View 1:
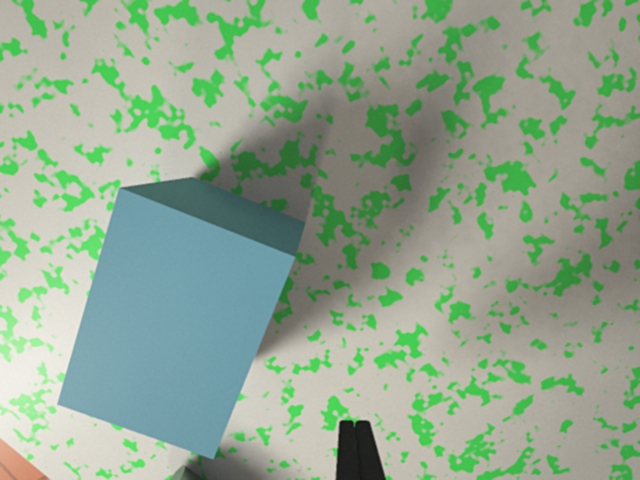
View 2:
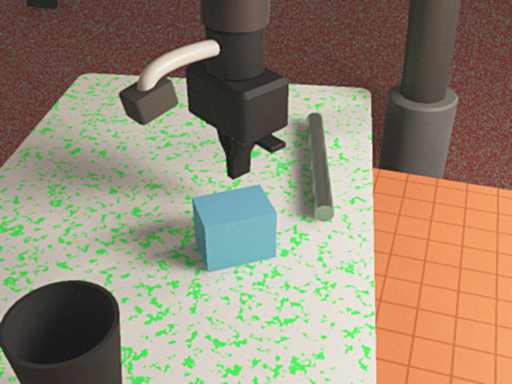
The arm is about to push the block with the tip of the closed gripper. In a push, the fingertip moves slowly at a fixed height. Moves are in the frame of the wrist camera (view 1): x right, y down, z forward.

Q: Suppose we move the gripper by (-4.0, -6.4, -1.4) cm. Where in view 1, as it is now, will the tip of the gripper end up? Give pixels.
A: (222, 258)

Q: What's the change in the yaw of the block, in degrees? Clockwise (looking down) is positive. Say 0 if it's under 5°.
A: -31
